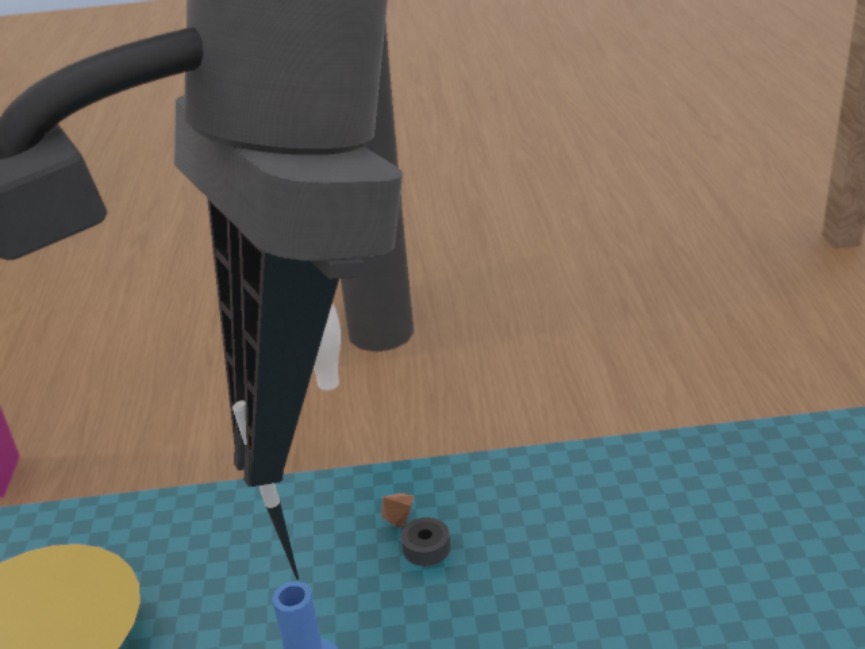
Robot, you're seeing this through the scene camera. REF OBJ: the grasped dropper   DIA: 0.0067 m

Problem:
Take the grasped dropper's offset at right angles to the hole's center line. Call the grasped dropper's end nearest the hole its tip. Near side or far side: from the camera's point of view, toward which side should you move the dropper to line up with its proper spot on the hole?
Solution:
Far side

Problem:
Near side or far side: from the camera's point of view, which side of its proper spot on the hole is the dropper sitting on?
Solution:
Near side

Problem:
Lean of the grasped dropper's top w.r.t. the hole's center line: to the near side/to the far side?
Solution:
Far side

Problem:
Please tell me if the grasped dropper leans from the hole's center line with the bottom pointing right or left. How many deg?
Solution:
5° right

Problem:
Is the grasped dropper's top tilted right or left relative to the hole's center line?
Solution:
Left
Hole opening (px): x=291, y=595
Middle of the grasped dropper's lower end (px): x=297, y=578
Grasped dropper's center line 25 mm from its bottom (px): x=284, y=539
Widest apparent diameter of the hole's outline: 27 px
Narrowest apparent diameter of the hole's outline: 20 px
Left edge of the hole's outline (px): x=278, y=599
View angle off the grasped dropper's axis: 47°
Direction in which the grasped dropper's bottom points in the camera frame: [0.17, 0.84, 0.52]
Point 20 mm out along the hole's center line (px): x=285, y=565
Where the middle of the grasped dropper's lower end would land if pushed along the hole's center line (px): x=301, y=596
